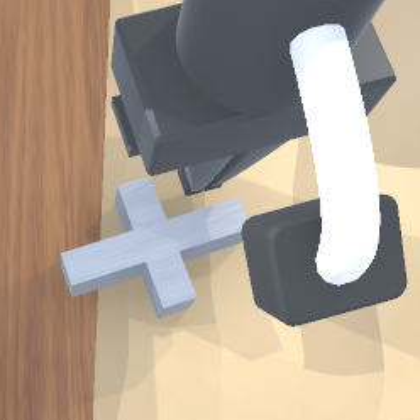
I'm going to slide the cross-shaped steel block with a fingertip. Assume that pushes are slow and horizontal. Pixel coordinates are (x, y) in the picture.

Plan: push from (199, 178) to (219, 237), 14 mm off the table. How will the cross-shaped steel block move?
It slides, and turns clockwise by about 25° (seen from above).
